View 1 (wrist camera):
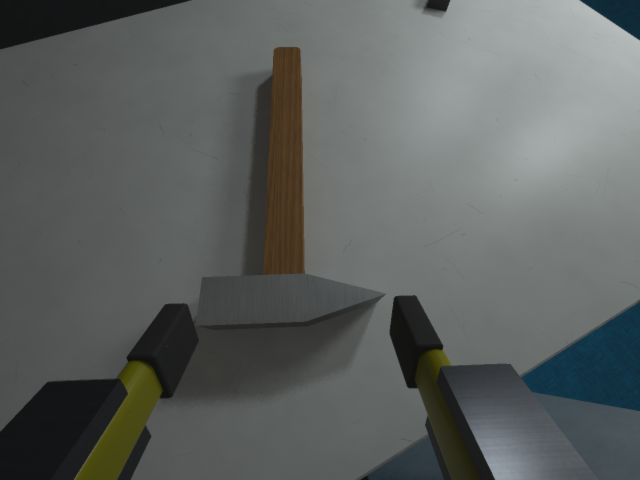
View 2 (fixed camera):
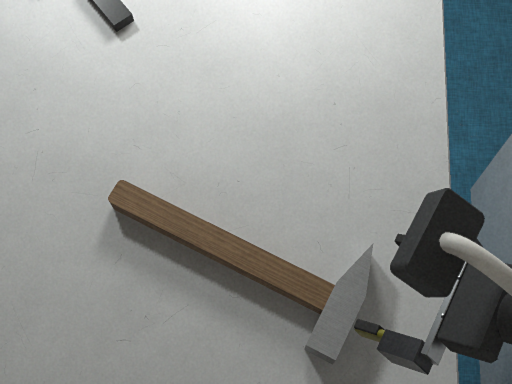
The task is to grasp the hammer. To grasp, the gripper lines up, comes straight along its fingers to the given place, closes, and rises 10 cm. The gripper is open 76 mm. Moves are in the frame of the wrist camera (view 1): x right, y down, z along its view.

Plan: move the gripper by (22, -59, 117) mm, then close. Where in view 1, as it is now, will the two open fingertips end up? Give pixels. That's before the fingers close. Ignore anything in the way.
(287, 206) and (379, 203)

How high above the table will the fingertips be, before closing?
11 mm

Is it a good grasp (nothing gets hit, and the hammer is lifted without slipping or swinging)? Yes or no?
No

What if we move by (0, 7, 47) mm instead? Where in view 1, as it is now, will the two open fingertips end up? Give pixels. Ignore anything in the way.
(233, 310) and (369, 305)

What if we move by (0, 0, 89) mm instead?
(252, 284) and (358, 280)
